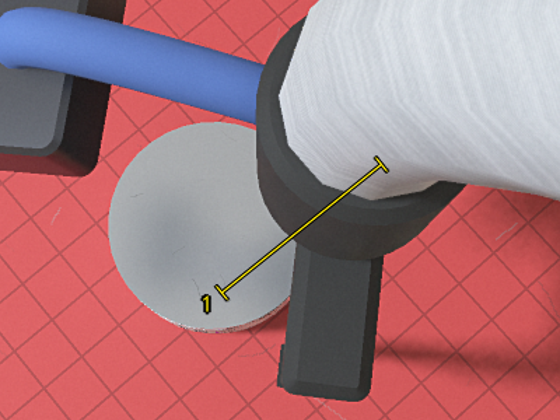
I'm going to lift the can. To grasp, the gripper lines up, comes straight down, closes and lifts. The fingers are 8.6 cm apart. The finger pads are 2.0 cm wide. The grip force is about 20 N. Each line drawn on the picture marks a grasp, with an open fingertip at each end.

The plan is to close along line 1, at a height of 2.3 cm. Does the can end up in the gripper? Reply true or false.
false
